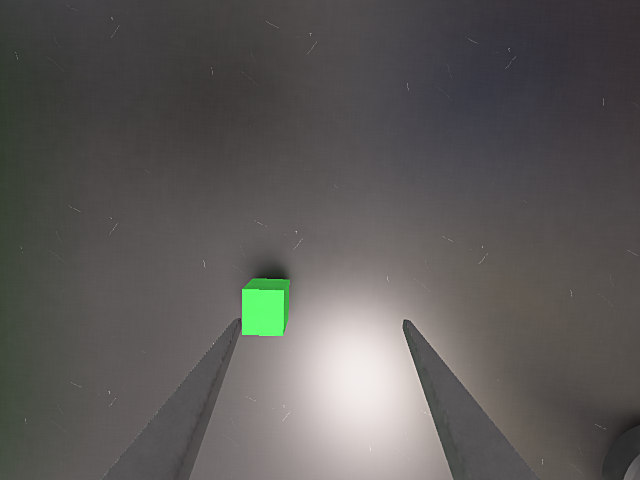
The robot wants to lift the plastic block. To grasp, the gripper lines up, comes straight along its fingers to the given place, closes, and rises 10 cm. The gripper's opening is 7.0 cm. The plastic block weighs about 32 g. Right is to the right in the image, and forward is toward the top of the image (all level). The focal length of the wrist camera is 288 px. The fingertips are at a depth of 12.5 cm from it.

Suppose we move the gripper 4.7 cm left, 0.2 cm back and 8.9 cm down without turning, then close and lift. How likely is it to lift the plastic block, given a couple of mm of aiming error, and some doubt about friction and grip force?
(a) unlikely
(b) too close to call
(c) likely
a

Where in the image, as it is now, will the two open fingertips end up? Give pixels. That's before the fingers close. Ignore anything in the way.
(212, 278) and (306, 279)

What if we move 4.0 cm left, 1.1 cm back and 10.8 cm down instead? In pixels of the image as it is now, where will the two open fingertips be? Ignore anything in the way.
(229, 284) and (315, 284)

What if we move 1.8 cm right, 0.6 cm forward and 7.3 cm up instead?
(223, 446) and (621, 450)

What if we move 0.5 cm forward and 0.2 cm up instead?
(239, 313) and (404, 314)

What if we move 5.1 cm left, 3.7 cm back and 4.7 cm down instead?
(180, 350) and (295, 351)
